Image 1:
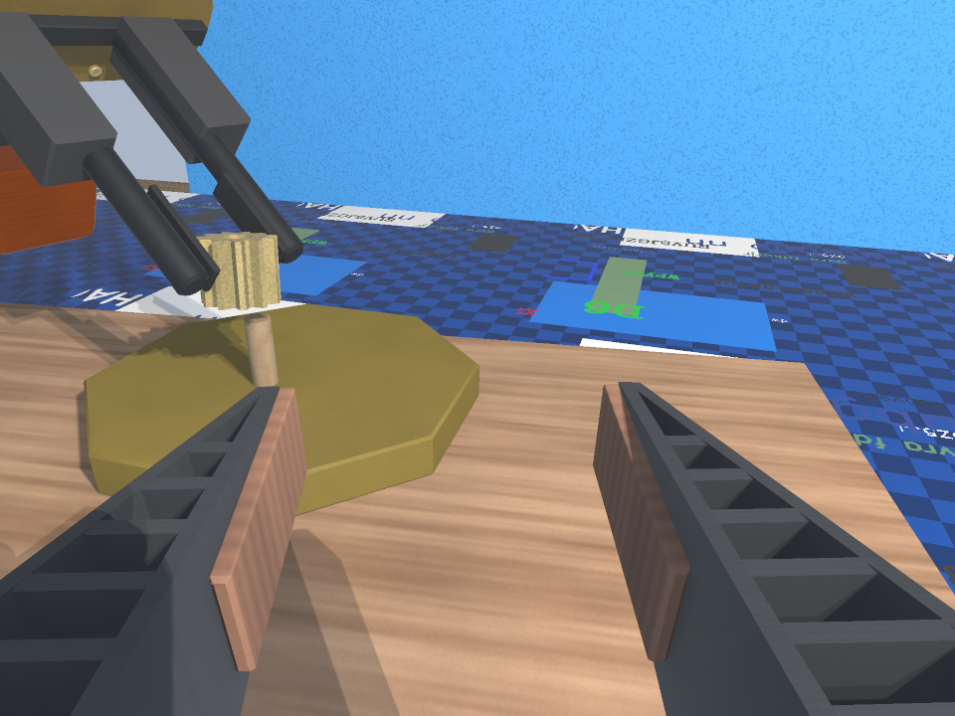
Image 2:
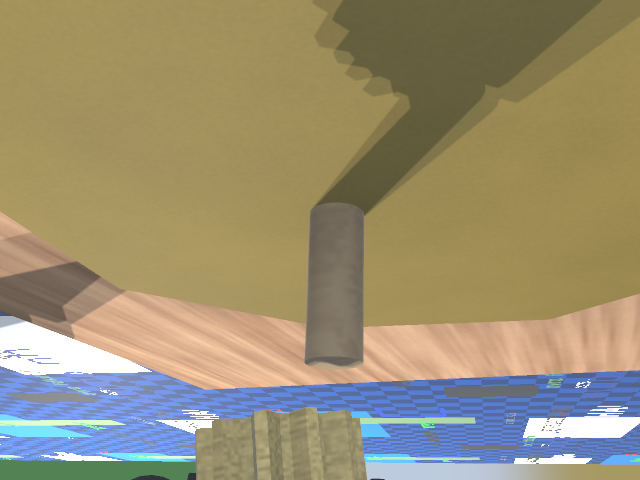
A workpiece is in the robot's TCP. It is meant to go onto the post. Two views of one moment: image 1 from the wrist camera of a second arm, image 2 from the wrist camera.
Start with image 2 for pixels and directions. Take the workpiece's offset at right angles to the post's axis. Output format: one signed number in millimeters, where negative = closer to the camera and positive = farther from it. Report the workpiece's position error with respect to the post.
3.9
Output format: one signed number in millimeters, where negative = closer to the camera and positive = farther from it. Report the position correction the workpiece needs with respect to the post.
-3.9
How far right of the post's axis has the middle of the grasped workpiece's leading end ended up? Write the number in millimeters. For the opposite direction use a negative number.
-8.9
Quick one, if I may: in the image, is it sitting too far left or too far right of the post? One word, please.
left
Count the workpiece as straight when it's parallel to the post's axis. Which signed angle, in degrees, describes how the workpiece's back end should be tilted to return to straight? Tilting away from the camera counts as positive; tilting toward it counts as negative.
+3°
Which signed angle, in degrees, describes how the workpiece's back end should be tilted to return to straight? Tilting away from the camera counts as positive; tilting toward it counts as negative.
+3°
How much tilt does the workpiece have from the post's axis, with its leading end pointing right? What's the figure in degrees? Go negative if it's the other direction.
-7
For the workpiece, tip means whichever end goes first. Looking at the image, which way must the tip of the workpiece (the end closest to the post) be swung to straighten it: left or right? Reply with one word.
right
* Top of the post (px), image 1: (256, 317)
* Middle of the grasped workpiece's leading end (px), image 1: (242, 301)
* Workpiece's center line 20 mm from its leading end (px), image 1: (237, 245)
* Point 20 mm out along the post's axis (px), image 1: (249, 266)
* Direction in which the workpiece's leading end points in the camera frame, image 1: [-0.02, 0.95, 0.31]
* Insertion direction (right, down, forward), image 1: [-0.01, 0.90, 0.43]
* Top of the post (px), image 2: (334, 363)
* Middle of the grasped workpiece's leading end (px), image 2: (278, 426)
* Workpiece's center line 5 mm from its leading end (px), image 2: (280, 458)
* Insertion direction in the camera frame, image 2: [0.03, -0.92, 0.38]
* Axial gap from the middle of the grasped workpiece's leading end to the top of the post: 10.0 mm
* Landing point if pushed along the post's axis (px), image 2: (280, 366)
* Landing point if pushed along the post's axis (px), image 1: (245, 327)
